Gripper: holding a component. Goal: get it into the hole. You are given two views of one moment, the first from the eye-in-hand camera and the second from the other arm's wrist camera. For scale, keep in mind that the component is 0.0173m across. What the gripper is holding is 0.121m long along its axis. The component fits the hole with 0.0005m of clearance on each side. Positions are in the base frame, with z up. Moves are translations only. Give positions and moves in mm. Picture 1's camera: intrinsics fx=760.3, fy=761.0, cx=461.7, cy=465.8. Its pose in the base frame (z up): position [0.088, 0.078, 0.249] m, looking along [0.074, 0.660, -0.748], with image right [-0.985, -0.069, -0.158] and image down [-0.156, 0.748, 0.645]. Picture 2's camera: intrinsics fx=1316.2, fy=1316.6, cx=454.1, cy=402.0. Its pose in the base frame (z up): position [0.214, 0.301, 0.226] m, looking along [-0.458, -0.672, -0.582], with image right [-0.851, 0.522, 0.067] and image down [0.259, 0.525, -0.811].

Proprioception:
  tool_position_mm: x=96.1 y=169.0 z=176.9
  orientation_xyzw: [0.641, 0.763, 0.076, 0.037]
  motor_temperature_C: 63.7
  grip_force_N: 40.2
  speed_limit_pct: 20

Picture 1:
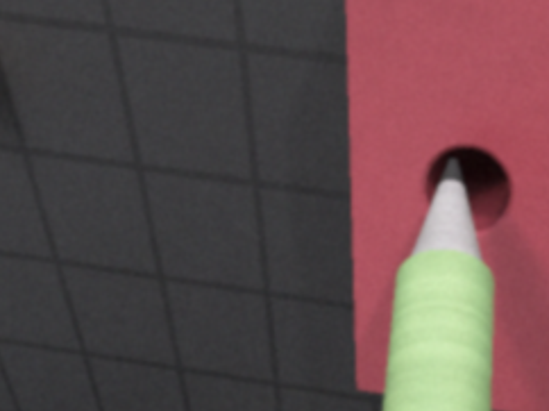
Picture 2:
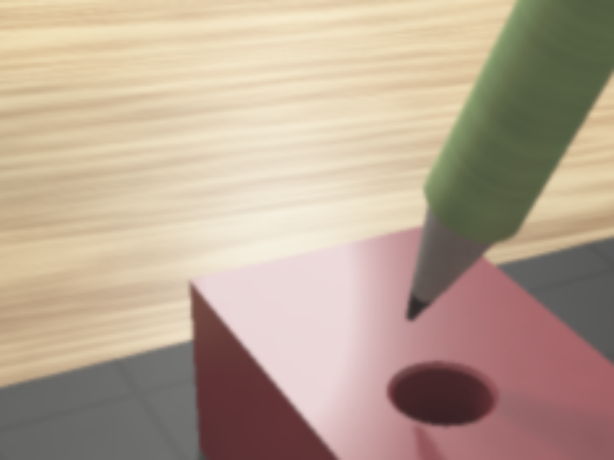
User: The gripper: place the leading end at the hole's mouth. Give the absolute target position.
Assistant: x=94.3 y=178.8 z=166.2
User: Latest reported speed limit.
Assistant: 20%
